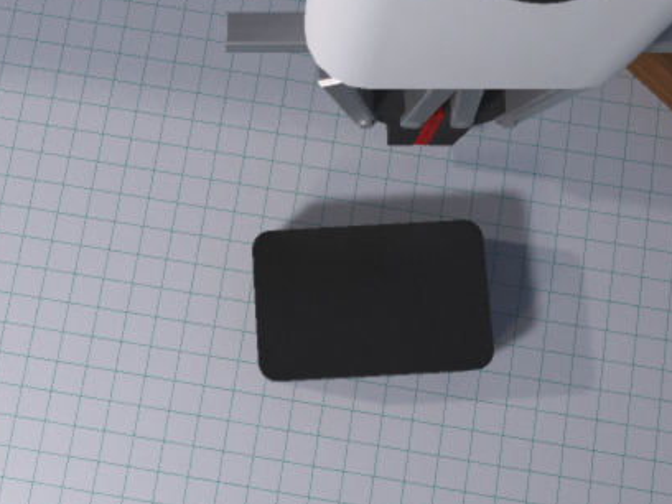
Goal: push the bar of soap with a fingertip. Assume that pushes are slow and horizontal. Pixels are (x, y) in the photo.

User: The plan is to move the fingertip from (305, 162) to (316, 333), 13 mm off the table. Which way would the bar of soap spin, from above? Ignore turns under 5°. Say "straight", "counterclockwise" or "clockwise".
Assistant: counterclockwise
